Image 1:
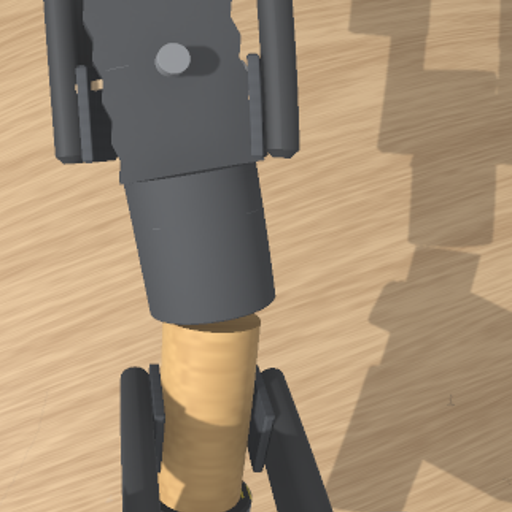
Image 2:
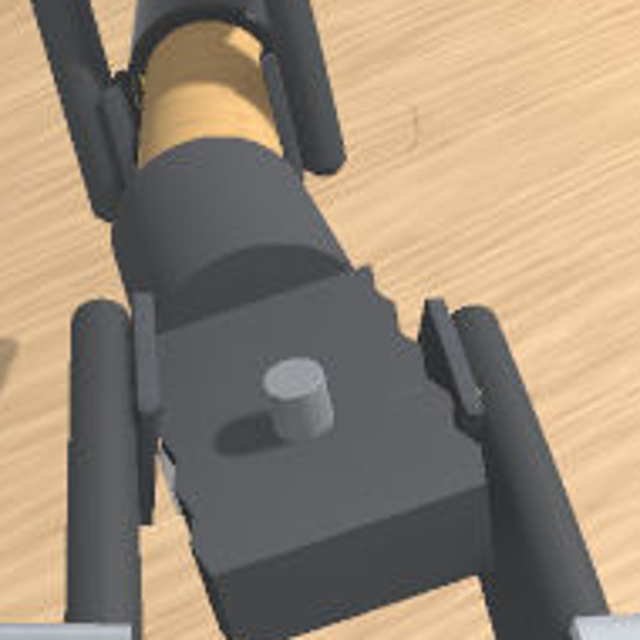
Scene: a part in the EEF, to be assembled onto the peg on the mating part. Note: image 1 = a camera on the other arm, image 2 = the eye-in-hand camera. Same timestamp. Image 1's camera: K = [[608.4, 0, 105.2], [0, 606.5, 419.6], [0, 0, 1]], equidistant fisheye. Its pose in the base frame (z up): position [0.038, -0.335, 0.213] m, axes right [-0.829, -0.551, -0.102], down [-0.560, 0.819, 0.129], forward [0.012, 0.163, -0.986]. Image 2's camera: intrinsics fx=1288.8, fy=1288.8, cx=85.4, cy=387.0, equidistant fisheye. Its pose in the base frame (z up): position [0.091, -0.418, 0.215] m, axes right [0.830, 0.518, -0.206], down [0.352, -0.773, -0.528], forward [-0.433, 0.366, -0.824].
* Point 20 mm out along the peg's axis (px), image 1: (218, 205)
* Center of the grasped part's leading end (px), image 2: (211, 227)

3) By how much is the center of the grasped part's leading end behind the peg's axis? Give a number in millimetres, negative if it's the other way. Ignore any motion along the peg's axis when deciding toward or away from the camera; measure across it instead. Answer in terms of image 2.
0
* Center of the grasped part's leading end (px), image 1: (212, 303)
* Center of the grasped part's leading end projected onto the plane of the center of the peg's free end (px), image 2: (211, 215)
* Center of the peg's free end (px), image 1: (211, 316)

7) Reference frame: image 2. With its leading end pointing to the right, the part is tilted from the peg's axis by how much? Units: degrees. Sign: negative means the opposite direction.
-12.1

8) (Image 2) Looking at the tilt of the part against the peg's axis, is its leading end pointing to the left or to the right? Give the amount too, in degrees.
Left, 12.1°
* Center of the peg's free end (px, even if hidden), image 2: (211, 215)
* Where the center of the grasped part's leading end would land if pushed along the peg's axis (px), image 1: (211, 316)
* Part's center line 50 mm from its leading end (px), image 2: (341, 528)
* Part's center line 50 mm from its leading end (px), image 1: (157, 20)
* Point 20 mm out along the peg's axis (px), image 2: (211, 317)

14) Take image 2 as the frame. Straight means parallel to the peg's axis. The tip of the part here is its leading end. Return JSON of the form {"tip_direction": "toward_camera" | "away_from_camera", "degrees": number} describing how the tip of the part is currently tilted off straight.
{"tip_direction": "away_from_camera", "degrees": 1.7}
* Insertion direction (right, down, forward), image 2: [0.08, -0.61, 0.79]

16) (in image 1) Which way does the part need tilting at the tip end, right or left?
Left

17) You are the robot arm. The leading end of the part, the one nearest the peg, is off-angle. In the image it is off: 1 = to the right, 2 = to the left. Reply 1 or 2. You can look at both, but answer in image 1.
1
